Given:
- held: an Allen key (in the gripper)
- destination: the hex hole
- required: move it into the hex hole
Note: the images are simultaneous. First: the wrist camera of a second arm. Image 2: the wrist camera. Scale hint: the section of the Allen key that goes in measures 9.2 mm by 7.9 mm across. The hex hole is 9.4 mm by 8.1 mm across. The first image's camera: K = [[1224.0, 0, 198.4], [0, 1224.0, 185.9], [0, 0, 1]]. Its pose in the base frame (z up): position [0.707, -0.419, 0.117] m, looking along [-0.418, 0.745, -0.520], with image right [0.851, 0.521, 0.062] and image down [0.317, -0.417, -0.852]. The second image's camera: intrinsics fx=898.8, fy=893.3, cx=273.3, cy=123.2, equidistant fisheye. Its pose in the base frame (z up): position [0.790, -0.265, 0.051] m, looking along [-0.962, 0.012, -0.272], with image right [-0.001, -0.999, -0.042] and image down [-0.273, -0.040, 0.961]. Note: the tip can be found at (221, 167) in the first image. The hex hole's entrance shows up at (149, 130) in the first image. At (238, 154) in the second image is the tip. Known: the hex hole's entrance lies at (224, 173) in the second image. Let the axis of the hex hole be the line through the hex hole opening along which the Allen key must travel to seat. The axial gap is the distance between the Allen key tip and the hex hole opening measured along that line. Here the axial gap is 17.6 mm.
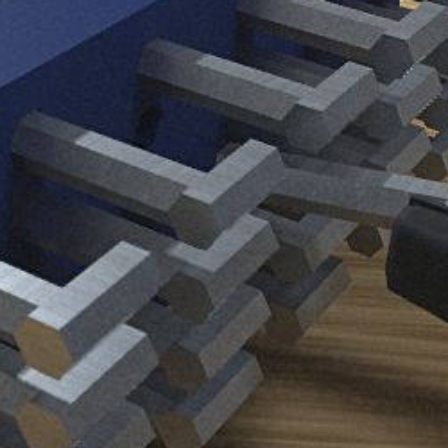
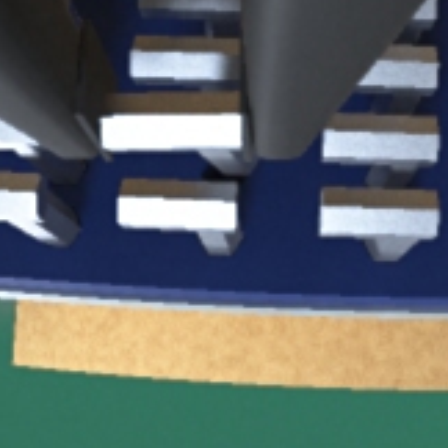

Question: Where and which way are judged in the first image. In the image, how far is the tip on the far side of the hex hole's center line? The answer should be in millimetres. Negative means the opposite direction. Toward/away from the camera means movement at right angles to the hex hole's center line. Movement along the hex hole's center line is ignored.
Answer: -3.1
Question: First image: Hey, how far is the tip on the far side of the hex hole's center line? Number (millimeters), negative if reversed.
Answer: -3.1
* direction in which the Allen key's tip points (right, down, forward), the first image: [-0.88, -0.18, 0.45]
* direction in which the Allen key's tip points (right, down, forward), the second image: [0.05, 0.15, 0.99]
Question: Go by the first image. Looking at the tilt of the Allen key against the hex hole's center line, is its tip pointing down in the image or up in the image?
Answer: down
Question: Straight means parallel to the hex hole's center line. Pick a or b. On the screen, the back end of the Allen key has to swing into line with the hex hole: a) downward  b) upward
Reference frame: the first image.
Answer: a
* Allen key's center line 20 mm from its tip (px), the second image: (227, 141)
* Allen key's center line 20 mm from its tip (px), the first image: (327, 188)
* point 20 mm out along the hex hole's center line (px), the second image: (218, 150)
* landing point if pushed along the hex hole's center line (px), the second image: (241, 174)
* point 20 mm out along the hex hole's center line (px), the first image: (244, 163)
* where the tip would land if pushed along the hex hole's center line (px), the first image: (138, 137)
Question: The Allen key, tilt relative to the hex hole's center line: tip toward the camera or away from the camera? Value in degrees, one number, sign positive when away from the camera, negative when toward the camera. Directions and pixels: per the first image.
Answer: 2
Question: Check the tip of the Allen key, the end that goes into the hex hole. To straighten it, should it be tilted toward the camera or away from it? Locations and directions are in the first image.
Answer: Toward the camera
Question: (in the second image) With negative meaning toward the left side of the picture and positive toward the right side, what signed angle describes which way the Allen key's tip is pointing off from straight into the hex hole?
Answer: +3°
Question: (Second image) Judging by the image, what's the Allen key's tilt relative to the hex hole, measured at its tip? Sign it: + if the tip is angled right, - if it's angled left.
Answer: 3°
